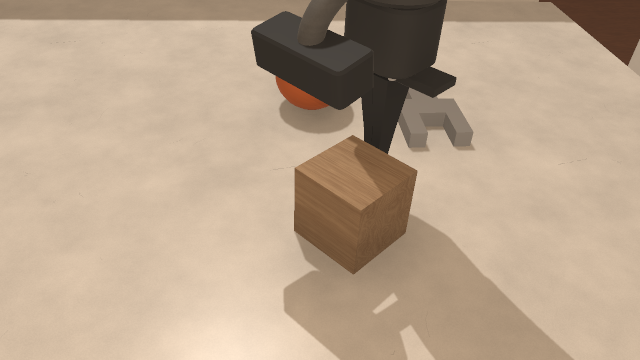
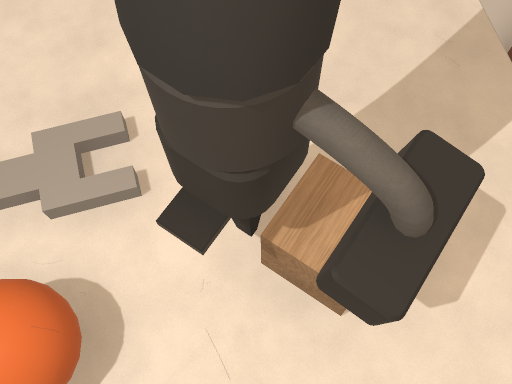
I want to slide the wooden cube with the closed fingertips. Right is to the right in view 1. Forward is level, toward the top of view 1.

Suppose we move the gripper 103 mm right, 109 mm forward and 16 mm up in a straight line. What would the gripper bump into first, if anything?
Nothing
